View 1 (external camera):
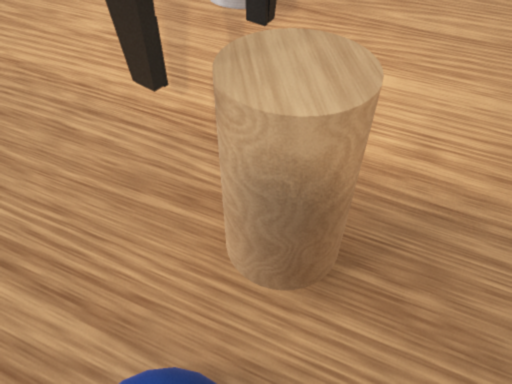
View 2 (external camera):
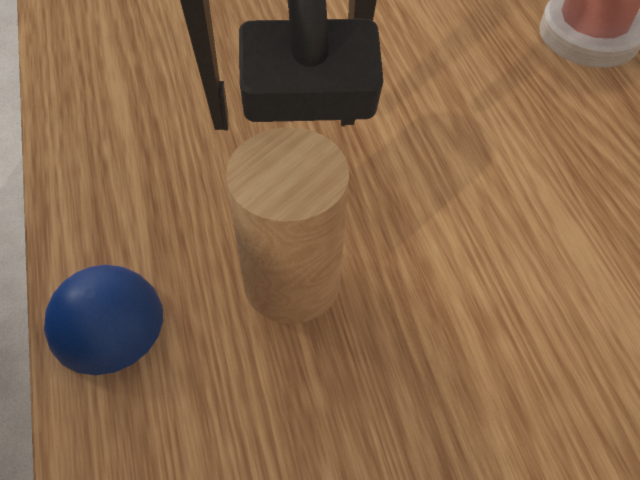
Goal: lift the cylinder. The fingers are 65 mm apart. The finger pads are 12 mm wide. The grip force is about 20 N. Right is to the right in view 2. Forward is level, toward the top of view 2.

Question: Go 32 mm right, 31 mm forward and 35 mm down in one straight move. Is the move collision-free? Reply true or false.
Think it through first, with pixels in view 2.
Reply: Path of the gripper's tip: (284, 121) to (336, 126)
Height above the table: 106 mm to 71 mm
Nothing is in the way.
Answer: true
